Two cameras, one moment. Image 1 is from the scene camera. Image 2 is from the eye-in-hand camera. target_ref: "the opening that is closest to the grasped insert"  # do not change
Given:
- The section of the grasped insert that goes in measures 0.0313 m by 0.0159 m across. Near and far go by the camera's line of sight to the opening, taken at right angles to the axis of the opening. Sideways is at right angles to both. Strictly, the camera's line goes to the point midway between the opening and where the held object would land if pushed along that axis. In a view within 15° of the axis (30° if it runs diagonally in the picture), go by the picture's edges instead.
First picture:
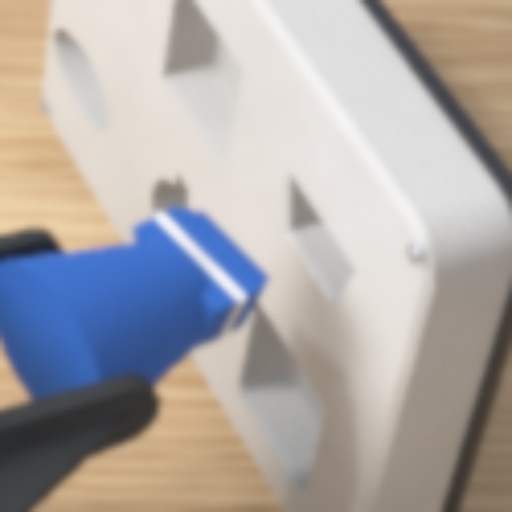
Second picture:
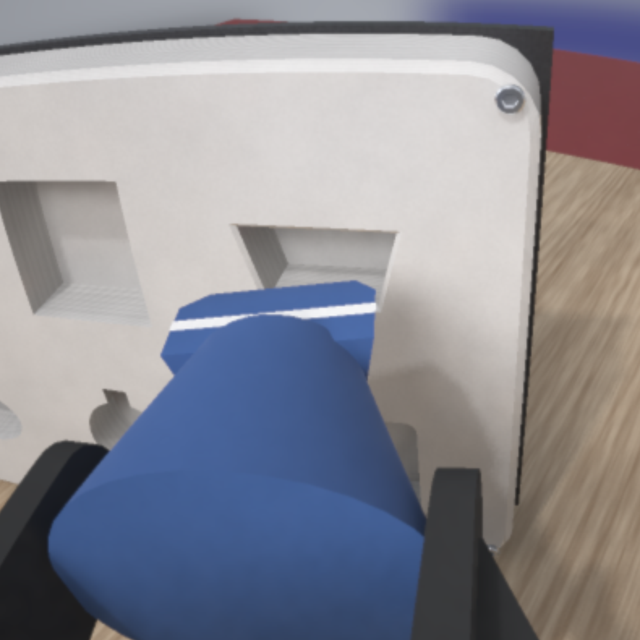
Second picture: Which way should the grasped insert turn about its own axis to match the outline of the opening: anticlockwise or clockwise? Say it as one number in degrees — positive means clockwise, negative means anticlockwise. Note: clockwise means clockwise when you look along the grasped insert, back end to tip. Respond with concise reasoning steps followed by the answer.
Across its tip, its midline runs from (221, 324) to (359, 312)
Matched to the opening, that would run from (220, 321) to (359, 316)
So it's rolled about 4° anticlockwise
Answer: +4
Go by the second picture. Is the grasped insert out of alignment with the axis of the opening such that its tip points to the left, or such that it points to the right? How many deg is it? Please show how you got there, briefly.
Tip at (289, 318)
50 mm back along its center line: (246, 578)
If it were straight, that would be at (172, 569)
The difference has a component of 70.5 px to the right
At about 8.85 px/mm, that's 70.5 / 8.85 = 8.0 mm
Its back end leans asin(8.0 / 50) = 9° that way, so its tip points to the left
Answer: 9 degrees left
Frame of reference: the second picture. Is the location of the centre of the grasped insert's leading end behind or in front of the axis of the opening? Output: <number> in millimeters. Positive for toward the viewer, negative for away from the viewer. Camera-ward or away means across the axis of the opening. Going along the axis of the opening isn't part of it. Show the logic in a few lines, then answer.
The second picture: tip at (289, 318), opening at (316, 269)
The first picture: tip at (234, 262), opening at (314, 244)
Let g be the gap along the axis, d the offset away from the second picture's camera, and s the offset to the right in the second picture
s ≈ -0.4 mm
In the second picture it looks 9.3 mm out along the axis: 0.58 g + 0.81 d = 9.3
In the first picture it looks 18.5 mm out along the axis: 0.91 g + 0.41 d - 0.05 s = 18.5
Solving: g = 22.3 mm, d = -4.5 mm
Answer: +4.5
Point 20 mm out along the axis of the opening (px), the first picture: (237, 266)
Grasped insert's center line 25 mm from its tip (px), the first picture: (145, 304)
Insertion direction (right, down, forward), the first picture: [0.94, -0.24, 0.26]
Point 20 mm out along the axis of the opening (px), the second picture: (285, 329)
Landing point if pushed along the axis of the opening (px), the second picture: (323, 251)
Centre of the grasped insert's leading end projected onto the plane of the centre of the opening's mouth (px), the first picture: (321, 238)
